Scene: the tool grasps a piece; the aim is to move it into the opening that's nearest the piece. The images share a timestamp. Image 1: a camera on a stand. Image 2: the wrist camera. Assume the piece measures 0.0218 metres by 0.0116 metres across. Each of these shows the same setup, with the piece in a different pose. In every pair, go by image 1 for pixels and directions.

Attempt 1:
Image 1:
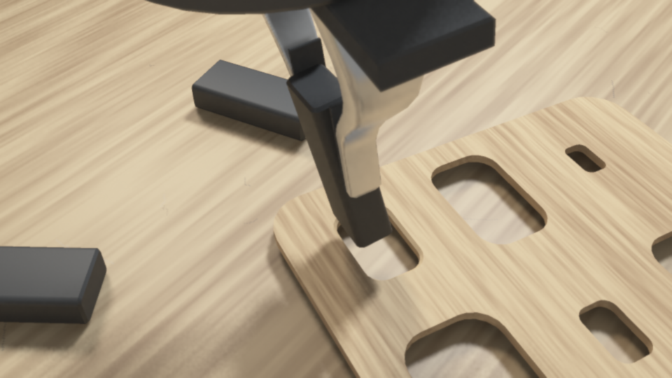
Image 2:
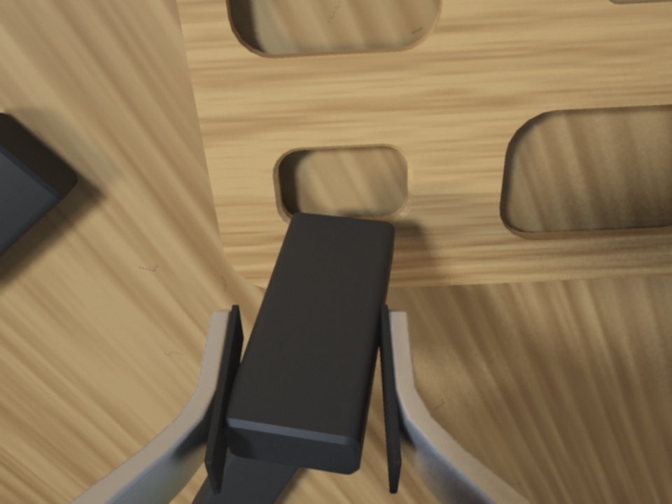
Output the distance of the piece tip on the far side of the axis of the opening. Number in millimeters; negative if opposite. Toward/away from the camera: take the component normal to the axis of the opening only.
-2.6
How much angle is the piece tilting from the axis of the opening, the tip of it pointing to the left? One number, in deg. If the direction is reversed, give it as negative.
-15

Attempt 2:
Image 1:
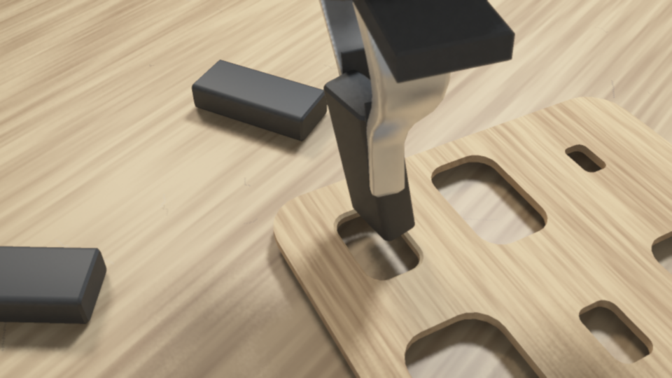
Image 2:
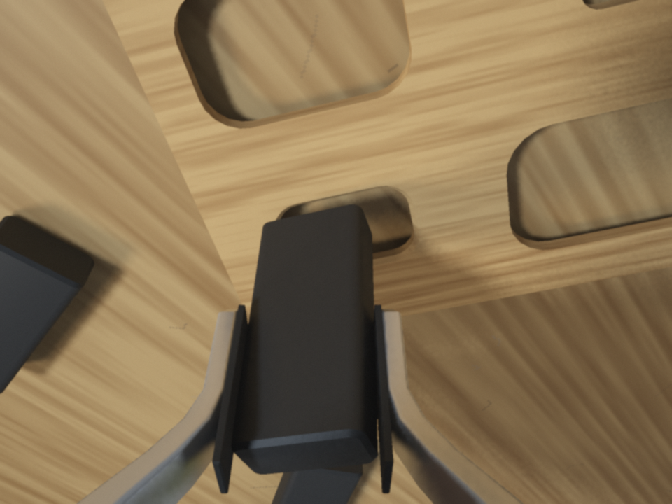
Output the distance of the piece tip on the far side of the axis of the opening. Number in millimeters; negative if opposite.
+7.3
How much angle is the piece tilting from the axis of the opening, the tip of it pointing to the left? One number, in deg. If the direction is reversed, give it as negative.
-11

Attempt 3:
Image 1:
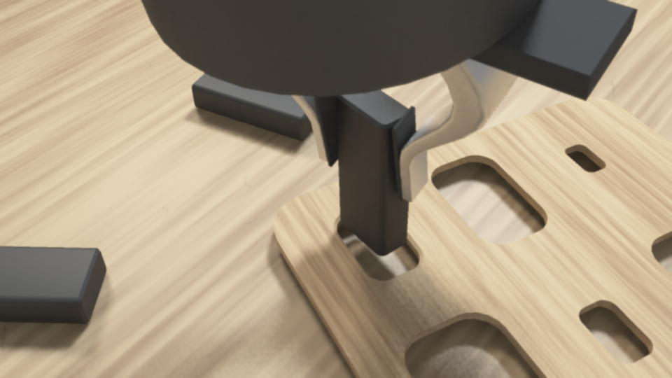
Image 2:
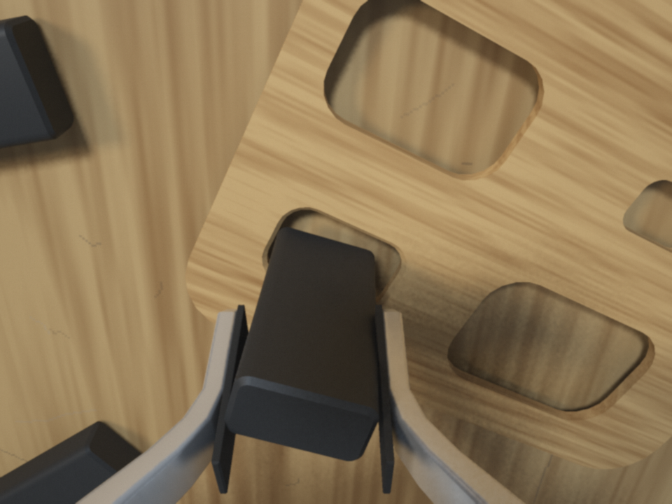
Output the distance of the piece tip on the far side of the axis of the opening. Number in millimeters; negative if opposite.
+2.7
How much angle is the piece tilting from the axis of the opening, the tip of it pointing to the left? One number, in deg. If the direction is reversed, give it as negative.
-2

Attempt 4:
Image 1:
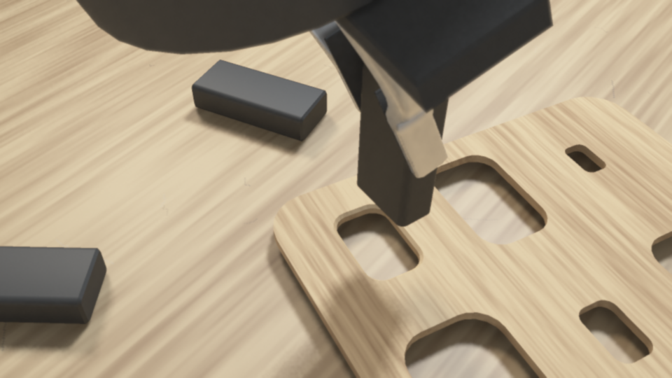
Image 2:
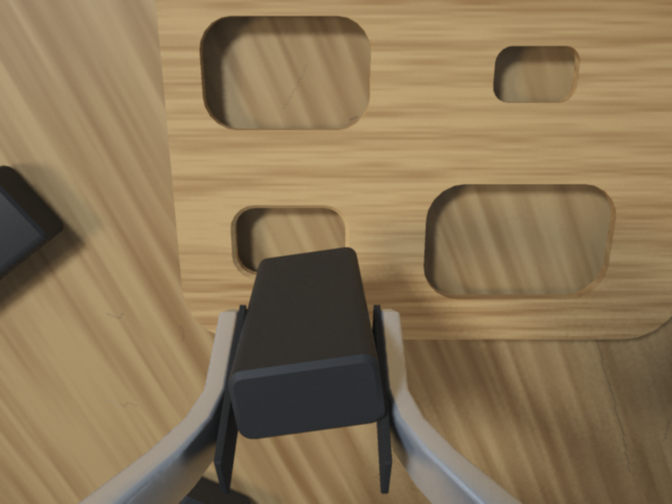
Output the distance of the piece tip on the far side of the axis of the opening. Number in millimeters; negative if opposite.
-5.0
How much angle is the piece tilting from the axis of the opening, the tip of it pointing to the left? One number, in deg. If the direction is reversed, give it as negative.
+1

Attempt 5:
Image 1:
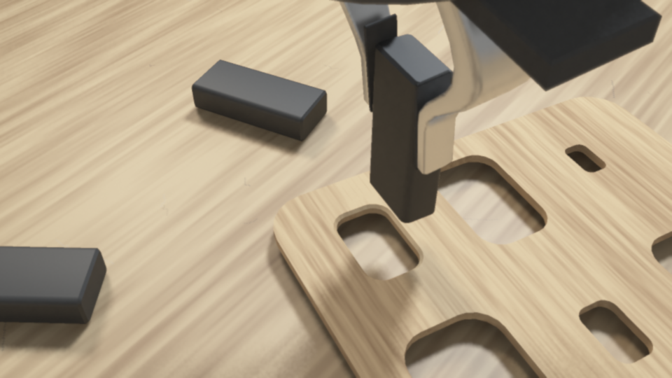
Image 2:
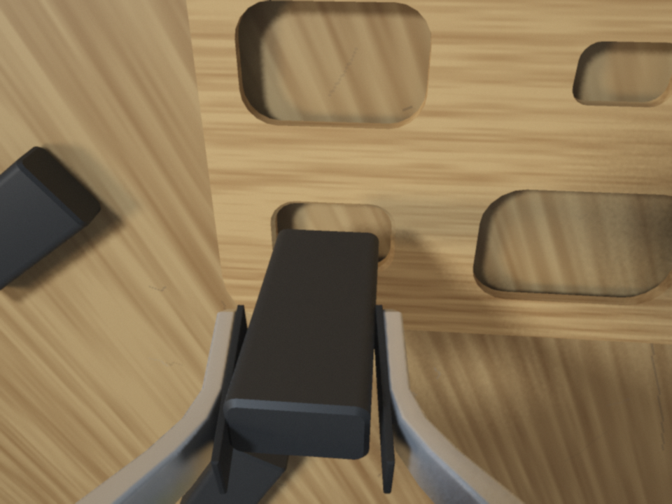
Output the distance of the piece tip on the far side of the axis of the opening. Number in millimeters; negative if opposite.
+3.5
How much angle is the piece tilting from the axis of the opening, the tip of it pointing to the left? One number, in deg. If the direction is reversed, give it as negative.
0
